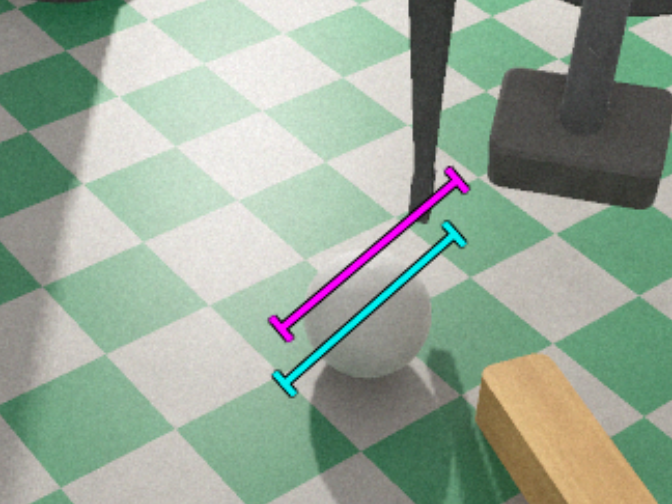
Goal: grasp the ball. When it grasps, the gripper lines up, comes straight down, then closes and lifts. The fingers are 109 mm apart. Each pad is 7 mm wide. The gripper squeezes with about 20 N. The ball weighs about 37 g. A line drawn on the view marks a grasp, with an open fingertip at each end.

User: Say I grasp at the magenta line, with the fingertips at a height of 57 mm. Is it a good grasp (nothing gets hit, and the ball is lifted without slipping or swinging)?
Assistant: No.
